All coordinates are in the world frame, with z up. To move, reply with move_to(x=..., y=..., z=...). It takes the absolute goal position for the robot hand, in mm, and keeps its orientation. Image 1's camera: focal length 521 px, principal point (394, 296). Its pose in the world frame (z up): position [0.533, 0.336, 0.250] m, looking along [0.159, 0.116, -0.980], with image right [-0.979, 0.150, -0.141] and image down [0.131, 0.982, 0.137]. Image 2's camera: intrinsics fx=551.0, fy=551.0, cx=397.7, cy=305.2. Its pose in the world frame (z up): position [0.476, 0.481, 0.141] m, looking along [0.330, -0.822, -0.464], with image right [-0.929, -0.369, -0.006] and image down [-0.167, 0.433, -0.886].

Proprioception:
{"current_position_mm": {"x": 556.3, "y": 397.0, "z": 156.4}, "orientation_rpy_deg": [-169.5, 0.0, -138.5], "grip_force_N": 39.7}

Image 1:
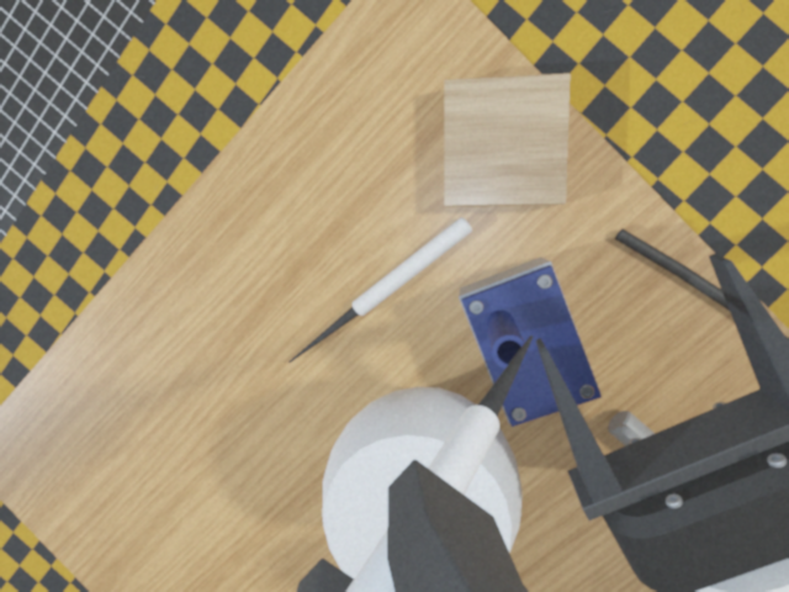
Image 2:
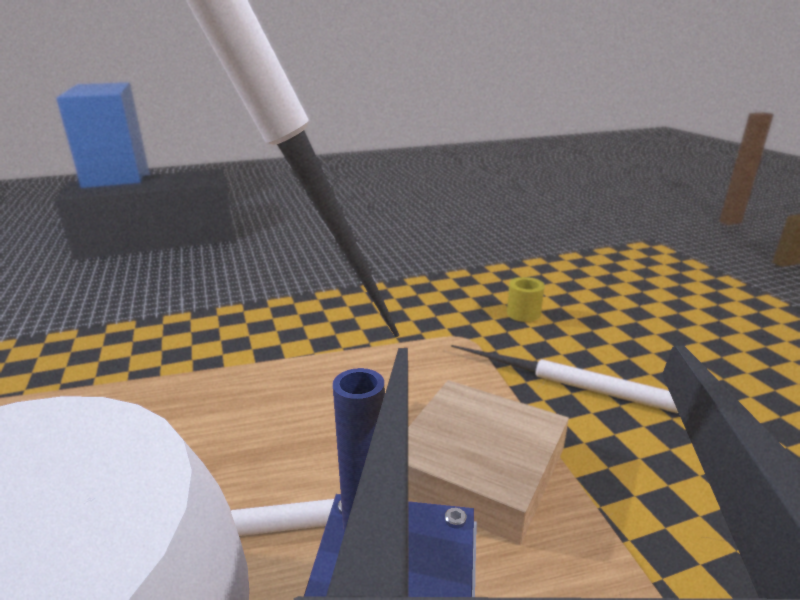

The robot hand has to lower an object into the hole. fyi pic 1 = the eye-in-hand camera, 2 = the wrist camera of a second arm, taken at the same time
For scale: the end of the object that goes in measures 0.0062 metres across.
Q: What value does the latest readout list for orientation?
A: [-169.5, 0.0, -138.5]

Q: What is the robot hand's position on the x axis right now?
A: 556.3

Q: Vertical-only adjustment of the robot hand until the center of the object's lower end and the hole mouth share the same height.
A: move_to(x=556.3, y=397.0, z=145.7)
